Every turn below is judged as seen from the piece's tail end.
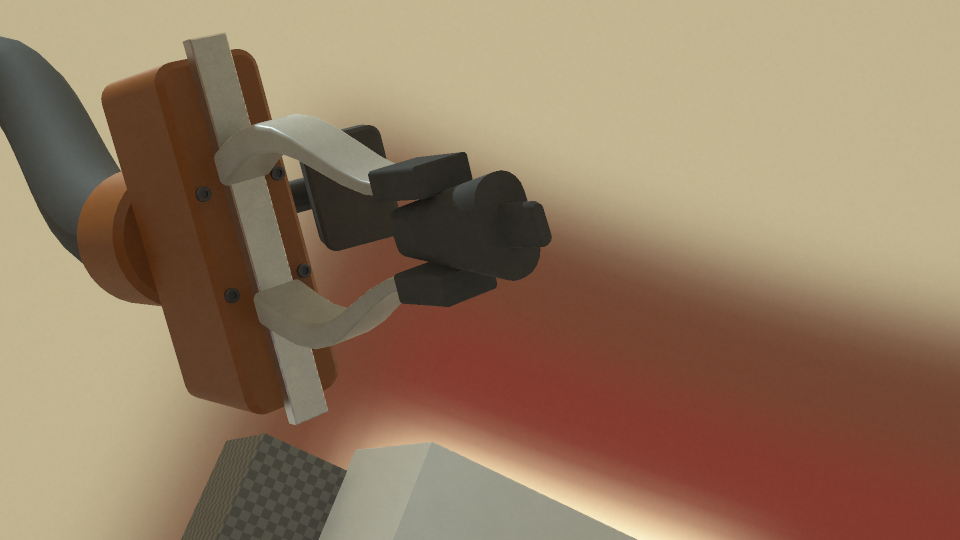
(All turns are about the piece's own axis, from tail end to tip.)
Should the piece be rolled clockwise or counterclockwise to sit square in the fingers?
Counterclockwise
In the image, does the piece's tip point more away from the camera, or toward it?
Toward
